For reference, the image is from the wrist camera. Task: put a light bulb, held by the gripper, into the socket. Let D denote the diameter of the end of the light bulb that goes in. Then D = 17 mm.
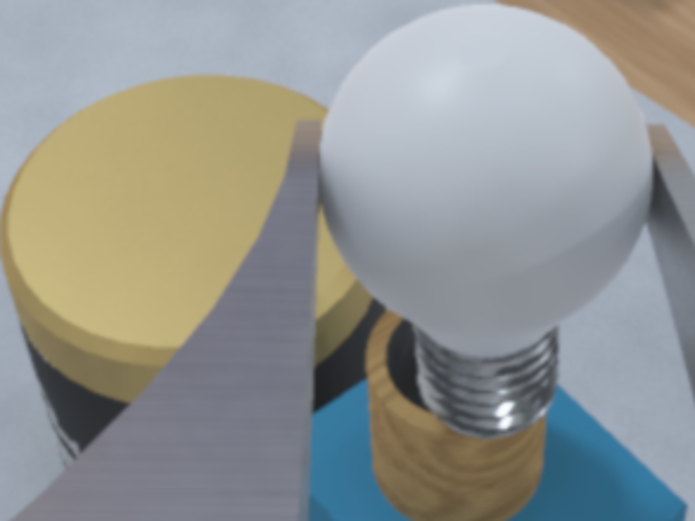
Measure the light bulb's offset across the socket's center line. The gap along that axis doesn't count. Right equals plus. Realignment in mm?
-3.7 mm
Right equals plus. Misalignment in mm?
3.7 mm
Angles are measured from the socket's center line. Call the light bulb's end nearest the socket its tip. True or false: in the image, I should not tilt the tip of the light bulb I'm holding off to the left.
False
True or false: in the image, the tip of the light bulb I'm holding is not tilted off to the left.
True
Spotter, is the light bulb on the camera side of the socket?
Yes
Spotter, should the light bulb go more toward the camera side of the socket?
No
